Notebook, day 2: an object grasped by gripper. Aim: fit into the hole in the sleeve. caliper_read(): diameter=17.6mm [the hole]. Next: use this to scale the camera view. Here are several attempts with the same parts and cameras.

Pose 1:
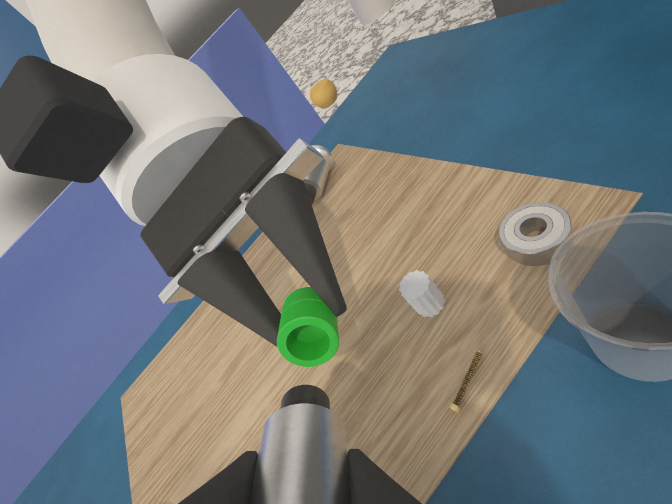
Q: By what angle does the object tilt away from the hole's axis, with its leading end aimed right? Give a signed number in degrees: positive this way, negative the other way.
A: 0.0
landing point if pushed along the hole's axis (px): (308, 343)
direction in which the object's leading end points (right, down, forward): [-0.04, -0.41, 0.91]

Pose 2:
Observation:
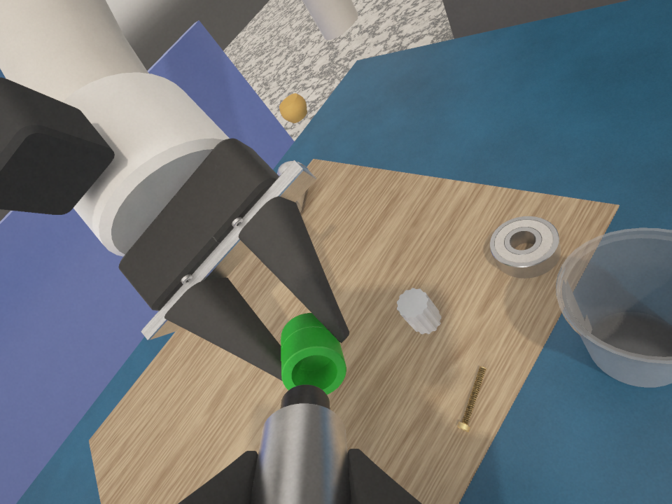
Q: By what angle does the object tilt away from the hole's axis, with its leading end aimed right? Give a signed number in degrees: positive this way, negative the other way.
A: +6.5
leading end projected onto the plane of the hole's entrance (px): (301, 362)
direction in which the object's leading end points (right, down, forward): [-0.04, -0.41, 0.91]

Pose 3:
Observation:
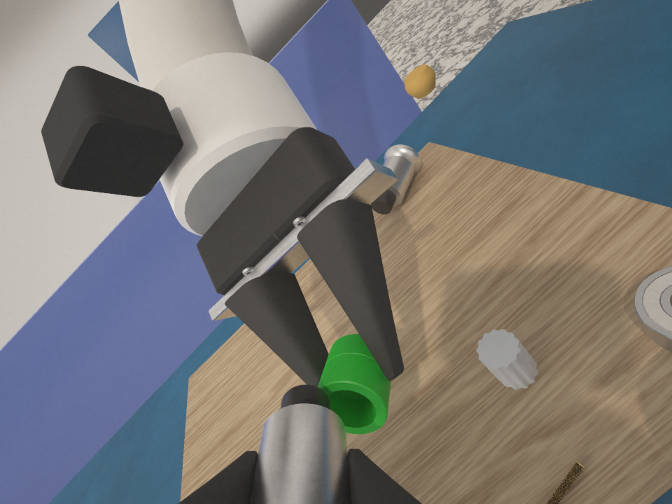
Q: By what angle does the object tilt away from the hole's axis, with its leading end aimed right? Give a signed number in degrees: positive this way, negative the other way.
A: -14.1
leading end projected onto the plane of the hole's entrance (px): (309, 391)
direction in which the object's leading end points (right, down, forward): [-0.04, -0.41, 0.91]

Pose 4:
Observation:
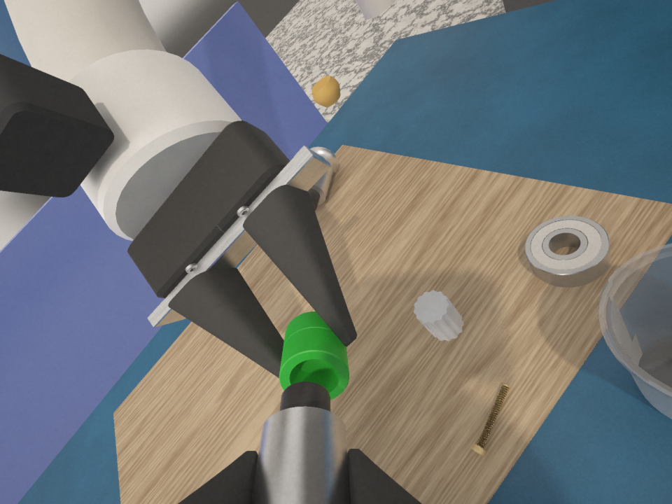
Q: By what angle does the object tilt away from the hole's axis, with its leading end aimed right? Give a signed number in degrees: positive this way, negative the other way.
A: +0.1
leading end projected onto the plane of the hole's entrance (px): (307, 370)
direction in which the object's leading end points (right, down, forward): [-0.03, -0.53, 0.85]

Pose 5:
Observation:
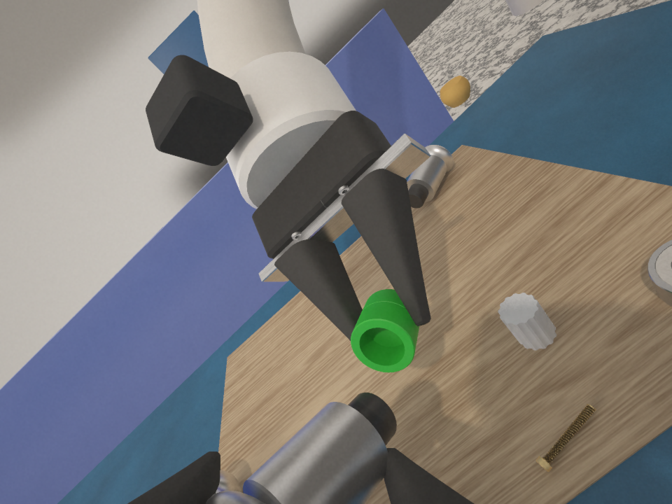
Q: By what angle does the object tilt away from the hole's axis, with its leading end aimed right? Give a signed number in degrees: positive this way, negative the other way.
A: +21.3
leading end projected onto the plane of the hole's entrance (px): (391, 355)
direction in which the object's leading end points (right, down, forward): [0.64, -0.31, 0.71]

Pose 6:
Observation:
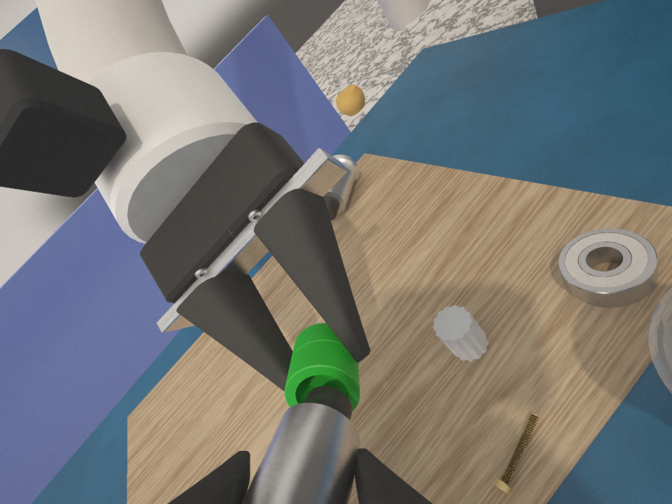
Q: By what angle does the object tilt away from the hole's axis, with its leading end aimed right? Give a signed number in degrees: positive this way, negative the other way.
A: +11.6
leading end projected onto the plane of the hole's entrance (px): (329, 397)
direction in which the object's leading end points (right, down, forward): [0.23, -0.38, 0.90]

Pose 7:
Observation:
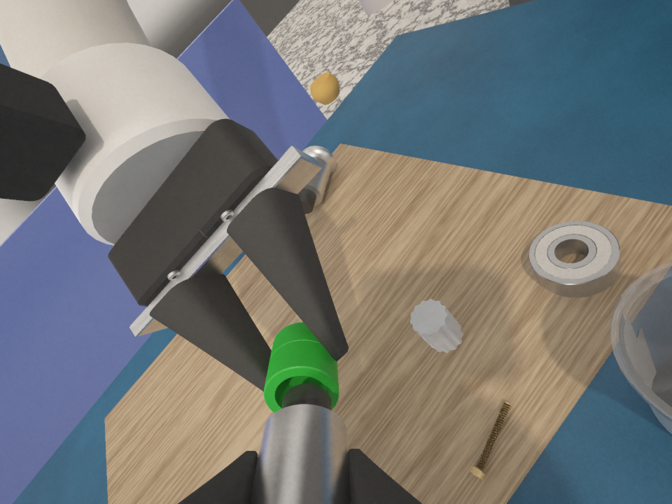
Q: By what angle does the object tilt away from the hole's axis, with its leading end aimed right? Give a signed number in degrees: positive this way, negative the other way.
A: +0.7
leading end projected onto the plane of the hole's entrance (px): (307, 393)
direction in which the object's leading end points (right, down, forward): [-0.02, -0.44, 0.90]

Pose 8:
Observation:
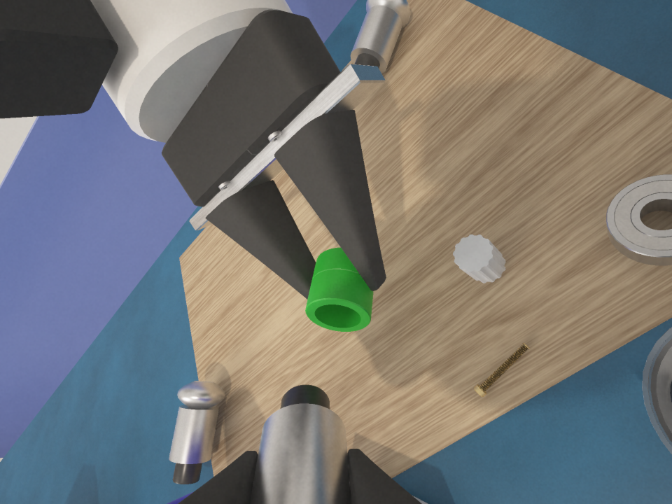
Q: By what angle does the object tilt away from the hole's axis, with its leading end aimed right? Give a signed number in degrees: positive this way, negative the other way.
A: -7.3
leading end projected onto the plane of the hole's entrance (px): (322, 315)
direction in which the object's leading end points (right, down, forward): [-0.04, -0.41, 0.91]
